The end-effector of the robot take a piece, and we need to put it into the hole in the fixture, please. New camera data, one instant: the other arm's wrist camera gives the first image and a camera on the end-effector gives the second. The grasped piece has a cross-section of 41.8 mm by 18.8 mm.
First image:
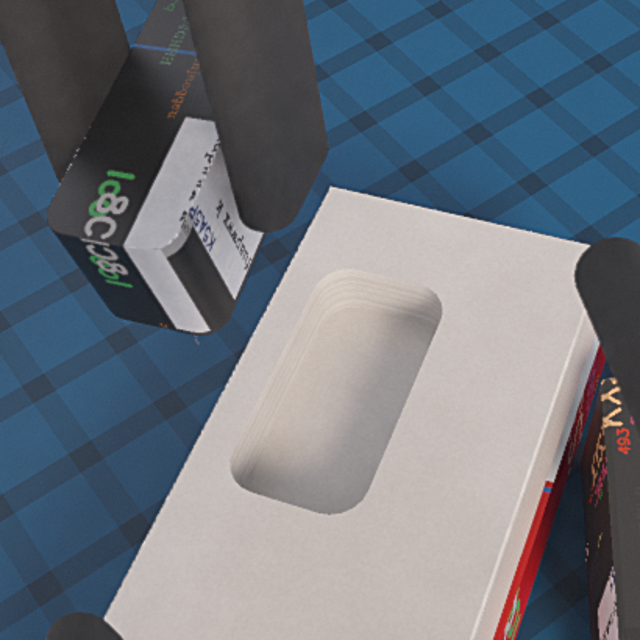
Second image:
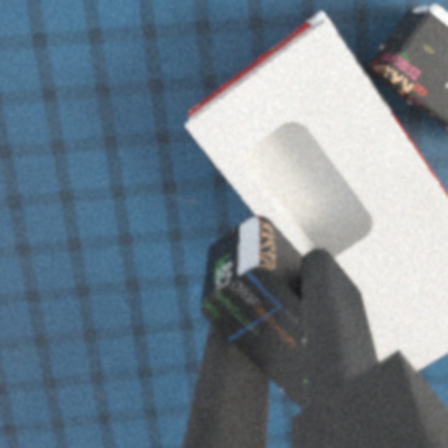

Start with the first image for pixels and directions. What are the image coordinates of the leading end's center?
(216, 201)
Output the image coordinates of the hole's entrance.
(340, 383)
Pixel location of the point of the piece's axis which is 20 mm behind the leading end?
(171, 115)
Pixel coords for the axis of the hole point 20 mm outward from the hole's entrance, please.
(325, 311)
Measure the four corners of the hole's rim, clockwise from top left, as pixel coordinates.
(327, 262), (452, 292), (354, 524), (216, 481)
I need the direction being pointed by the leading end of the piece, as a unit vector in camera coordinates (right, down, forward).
[0.20, 0.55, 0.81]
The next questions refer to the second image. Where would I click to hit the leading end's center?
(283, 286)
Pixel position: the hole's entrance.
(309, 193)
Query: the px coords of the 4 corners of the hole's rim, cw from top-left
(235, 157), (297, 113), (380, 227), (321, 266)
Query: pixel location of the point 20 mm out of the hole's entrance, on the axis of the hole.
(312, 215)
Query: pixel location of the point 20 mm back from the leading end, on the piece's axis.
(287, 339)
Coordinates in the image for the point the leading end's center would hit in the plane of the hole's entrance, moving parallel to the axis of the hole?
(283, 221)
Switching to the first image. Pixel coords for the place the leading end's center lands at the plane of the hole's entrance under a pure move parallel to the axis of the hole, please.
(265, 378)
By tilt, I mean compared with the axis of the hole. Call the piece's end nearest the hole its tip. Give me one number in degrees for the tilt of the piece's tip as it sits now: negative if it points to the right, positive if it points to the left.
-7°
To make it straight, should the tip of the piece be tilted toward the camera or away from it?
The tip should be tilted 5° toward the camera.
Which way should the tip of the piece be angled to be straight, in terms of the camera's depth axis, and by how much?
Toward the camera, 5°
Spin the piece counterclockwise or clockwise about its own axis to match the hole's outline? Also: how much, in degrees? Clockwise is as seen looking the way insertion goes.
Clockwise, 1°
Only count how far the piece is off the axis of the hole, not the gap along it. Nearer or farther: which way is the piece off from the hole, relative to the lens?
Farther
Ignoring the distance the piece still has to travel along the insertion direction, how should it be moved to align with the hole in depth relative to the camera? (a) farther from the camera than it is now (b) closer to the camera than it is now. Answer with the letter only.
b
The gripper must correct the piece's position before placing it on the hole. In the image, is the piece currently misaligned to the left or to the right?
To the left
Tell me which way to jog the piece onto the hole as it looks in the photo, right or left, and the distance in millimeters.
Right, 12 millimeters
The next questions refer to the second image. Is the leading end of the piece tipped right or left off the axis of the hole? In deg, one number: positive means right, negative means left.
-2
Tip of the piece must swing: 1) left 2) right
2
